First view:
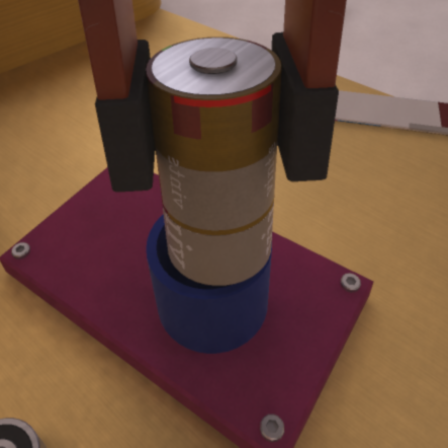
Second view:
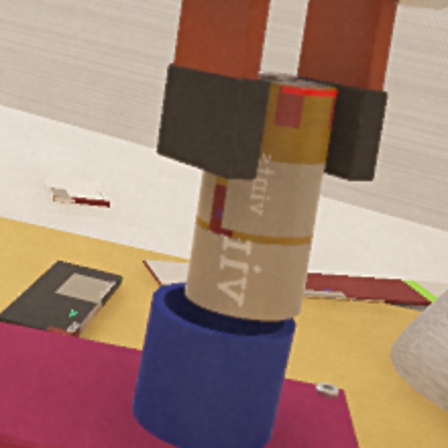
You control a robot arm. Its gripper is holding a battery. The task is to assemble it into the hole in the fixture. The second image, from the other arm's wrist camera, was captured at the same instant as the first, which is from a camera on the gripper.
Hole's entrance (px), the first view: [208, 242]
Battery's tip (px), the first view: [219, 243]
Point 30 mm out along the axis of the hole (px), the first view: [203, 157]
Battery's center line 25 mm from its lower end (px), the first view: [216, 166]
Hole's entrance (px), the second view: [223, 309]
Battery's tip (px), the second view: [242, 302]
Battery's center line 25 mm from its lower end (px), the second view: [259, 192]
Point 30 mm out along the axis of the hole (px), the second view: [250, 181]
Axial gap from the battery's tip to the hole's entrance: 2.7 mm
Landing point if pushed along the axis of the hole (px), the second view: [240, 313]
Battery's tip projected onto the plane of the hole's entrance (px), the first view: [219, 250]
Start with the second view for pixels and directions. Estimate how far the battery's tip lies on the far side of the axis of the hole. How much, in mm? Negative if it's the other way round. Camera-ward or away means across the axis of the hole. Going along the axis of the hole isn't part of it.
-0.2
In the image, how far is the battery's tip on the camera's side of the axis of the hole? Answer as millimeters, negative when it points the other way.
0.2
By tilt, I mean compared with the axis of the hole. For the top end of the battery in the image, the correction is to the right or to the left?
right
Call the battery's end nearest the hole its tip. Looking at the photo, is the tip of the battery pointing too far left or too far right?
It's pointing too far right.
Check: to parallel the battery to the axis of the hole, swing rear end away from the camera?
No
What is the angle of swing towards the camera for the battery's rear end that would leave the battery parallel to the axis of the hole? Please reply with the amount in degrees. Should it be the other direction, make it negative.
4
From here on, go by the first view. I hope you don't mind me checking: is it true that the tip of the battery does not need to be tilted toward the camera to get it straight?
Yes
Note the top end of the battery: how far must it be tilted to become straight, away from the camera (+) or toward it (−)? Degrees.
-5°
